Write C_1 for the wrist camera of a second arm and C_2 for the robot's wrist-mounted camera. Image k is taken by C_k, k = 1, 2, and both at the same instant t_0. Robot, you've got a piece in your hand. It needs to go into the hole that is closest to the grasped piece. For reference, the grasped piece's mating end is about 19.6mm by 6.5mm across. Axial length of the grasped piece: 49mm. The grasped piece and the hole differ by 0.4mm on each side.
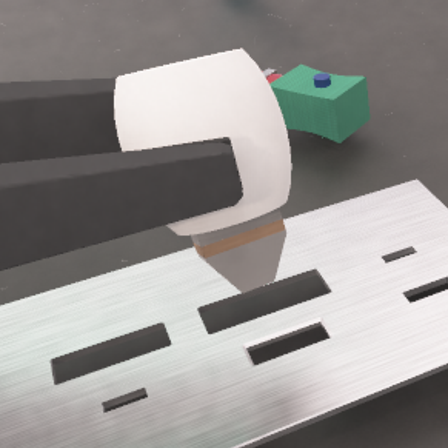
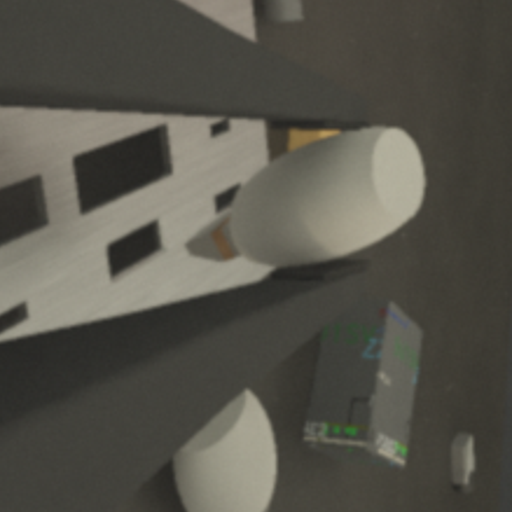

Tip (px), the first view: (257, 285)
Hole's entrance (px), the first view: (288, 340)
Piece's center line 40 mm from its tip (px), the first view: (197, 110)
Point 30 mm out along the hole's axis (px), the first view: (263, 242)
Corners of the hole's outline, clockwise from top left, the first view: (245, 345), (320, 319), (330, 335), (254, 363)
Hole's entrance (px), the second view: (138, 248)
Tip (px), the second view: (195, 241)
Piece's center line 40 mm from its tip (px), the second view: (358, 186)
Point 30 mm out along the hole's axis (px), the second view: (260, 252)
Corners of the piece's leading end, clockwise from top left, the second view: (183, 244), (202, 228), (207, 239), (189, 255)
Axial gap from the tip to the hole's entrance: 16.9 mm
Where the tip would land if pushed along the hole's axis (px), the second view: (127, 239)
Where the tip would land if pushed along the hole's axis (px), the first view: (271, 337)
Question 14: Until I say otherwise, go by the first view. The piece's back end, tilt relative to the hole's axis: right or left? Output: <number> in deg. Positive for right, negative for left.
-3
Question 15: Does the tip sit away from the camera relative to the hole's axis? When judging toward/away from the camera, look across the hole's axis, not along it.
Yes
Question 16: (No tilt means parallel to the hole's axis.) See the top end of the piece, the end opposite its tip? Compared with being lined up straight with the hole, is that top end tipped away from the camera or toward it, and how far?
Away from the camera, 18 degrees.
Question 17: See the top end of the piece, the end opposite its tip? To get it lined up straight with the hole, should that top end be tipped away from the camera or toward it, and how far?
Toward the camera, 18 degrees.
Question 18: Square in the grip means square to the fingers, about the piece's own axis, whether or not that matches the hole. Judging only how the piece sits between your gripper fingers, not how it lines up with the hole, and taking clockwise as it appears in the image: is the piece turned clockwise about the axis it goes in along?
No
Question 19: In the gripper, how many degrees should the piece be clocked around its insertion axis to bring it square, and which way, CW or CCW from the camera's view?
21° CW
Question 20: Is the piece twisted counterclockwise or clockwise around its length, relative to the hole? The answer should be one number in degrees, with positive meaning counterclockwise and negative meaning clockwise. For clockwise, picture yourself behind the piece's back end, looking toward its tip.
7
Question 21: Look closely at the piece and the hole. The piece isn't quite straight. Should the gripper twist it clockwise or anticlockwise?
clockwise
